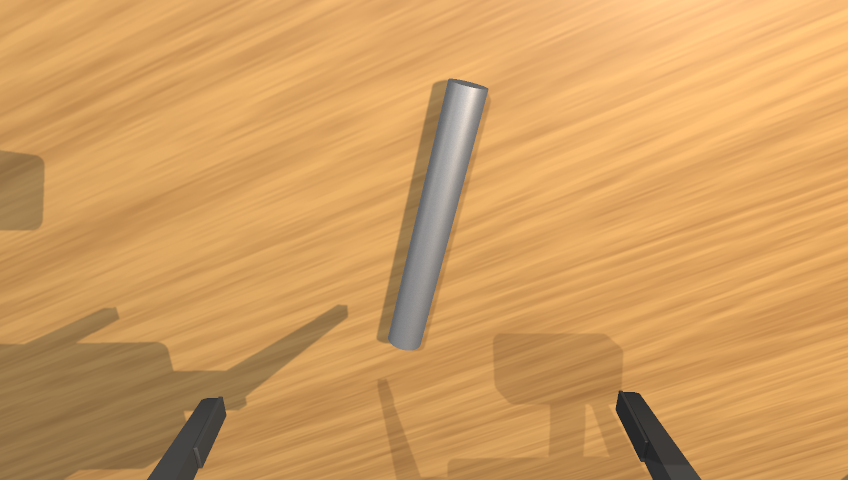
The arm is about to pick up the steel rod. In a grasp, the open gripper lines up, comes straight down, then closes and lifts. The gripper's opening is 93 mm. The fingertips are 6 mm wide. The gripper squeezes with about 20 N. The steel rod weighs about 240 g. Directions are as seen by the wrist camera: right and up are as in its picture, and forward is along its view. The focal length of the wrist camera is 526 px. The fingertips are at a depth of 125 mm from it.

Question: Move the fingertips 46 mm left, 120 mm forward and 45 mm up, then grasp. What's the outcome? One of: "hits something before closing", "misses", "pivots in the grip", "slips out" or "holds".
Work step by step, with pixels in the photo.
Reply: Open fingertips: [223, 227] and [423, 224]
Their height above the table: 9 mm
Way in: a finger hits the steel rod at [432, 236].
Answer: hits something before closing

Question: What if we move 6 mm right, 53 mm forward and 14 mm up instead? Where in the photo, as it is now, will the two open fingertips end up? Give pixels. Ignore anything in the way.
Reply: [303, 315] and [577, 311]

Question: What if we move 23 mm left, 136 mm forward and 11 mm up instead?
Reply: [281, 297] and [469, 295]

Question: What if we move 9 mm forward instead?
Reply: [238, 394] and [603, 388]

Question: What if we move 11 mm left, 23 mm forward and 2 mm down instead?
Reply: [217, 387] and [549, 382]

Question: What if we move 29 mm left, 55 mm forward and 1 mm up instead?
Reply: [202, 352] and [474, 348]
